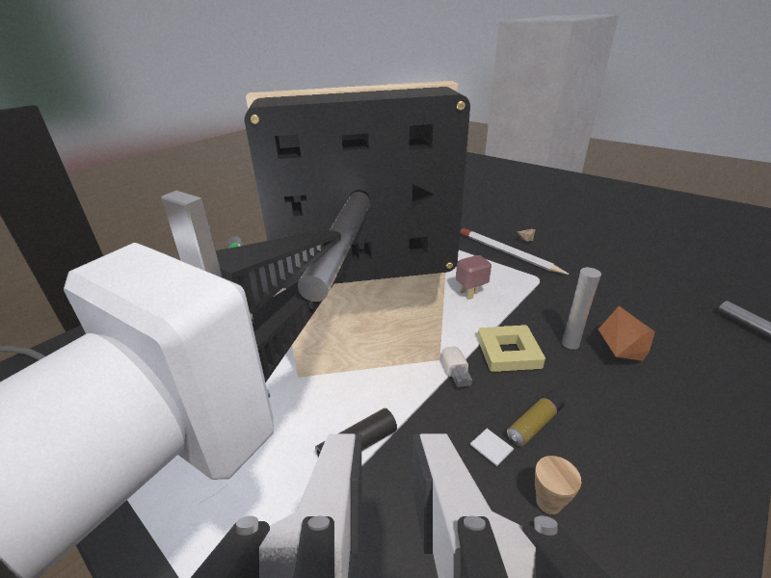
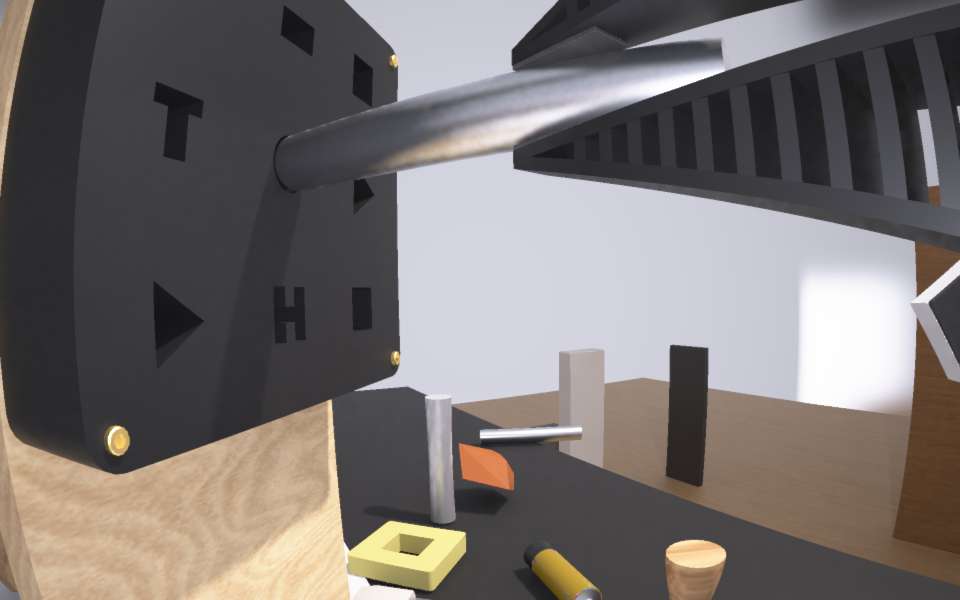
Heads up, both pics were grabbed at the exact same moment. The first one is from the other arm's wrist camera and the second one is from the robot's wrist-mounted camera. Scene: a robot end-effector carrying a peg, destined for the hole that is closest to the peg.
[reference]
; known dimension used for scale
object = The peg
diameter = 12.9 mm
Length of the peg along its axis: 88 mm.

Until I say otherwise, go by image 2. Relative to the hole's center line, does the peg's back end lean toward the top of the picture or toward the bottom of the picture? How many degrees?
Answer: Up, 4.5°

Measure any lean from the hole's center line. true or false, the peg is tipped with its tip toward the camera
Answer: false
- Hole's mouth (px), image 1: (358, 200)
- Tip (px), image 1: (359, 202)
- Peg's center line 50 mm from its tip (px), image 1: (336, 243)
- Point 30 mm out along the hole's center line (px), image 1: (364, 222)
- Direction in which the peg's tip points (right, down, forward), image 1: [0.18, -0.55, 0.81]
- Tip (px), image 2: (297, 163)
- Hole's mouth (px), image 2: (290, 164)
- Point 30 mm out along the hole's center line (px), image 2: (414, 147)
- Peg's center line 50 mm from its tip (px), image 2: (491, 116)
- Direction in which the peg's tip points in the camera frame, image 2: [-0.84, 0.00, 0.54]
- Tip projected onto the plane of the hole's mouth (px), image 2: (290, 164)
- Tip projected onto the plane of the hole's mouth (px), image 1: (358, 200)

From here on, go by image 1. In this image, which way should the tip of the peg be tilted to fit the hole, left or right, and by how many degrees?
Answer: Left, 18.0 degrees

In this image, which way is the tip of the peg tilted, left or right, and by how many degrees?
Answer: Right, 18.0 degrees
